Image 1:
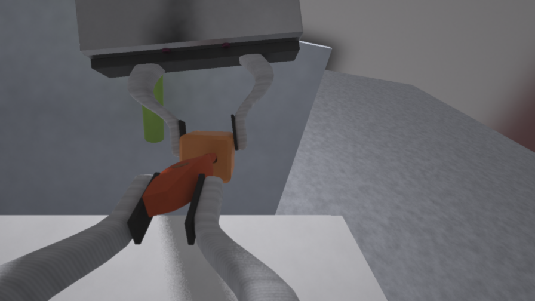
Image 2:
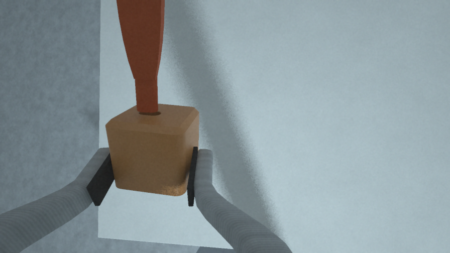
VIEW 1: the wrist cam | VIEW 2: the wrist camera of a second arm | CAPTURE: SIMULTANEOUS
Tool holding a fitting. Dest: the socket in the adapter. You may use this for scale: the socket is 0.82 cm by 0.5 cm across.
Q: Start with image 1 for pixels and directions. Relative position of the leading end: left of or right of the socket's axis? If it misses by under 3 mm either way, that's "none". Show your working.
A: Leading end at (209, 157), socket at (209, 158)
Gap along the axis ≈ 1.3 mm
Pushed straight in, it lands at (210, 156)
Its miss has a component of 0.6 px right
Scale that way ≈ 1.86 px/mm
Offset = 0.6 / 1.86 = 0.3 mm
Answer: none
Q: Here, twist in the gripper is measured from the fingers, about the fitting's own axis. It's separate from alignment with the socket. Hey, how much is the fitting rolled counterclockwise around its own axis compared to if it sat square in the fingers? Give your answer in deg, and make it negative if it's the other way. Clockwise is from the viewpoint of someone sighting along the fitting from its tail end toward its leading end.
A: 16
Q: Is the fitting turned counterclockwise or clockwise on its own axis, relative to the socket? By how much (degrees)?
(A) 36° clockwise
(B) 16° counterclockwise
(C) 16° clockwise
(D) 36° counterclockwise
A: B
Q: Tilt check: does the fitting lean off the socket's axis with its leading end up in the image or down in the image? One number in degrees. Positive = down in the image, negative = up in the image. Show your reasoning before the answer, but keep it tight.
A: Leading end at (209, 157)
50 mm back along its center line: (178, 185)
If it were straight, that would be at (184, 186)
The difference has a component of 0.9 px up in the image
At about 2.9 px/mm, that's 0.9 / 2.9 = 0.3 mm
Its tail end leans asin(0.3 / 50) = 0° that way
Answer: 0
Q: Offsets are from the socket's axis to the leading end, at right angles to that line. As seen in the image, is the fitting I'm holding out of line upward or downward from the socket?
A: upward
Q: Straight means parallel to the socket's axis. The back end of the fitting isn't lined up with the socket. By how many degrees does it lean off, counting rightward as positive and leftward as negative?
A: -2°
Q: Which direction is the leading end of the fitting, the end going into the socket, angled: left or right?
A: right
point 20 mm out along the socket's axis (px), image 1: (202, 167)
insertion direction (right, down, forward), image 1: [-0.05, -0.16, 0.99]
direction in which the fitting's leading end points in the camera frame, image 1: [-0.01, -0.15, 0.99]
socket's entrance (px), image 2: (150, 112)
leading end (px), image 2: (147, 110)
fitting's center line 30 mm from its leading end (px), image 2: (143, 21)
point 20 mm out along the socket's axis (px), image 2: (145, 58)
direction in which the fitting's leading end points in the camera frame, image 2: [-0.10, 0.92, 0.39]
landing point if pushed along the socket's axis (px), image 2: (148, 113)
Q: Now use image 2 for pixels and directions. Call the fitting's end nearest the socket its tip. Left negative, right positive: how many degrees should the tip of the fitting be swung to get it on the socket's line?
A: 2°
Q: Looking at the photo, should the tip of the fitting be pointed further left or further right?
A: It should be pointed further right.
